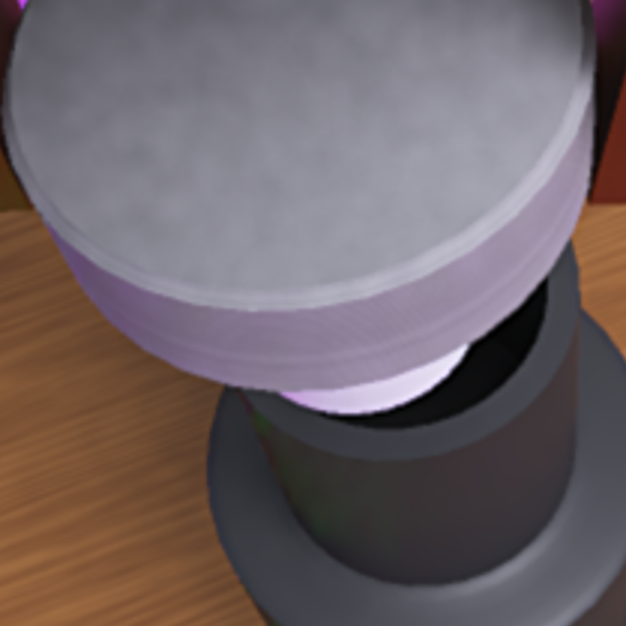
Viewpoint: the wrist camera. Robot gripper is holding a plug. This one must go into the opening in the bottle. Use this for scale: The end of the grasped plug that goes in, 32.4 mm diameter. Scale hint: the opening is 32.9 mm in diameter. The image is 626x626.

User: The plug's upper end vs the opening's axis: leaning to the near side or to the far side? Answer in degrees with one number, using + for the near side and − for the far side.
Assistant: 0

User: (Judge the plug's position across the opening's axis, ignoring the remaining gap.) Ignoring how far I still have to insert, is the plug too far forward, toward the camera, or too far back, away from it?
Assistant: It's too far forward.

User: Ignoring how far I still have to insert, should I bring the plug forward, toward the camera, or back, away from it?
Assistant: I should bring it back.

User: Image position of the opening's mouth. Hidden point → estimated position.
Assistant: [394, 287]

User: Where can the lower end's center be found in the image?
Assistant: [356, 297]

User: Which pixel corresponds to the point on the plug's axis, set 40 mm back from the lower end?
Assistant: [294, 47]

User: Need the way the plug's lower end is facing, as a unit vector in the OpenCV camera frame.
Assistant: [0.10, 0.53, 0.84]

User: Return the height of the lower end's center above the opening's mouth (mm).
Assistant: 9.7 mm

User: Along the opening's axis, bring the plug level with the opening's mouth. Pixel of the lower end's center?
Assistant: [367, 341]

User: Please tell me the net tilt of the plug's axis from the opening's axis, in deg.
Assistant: 0°
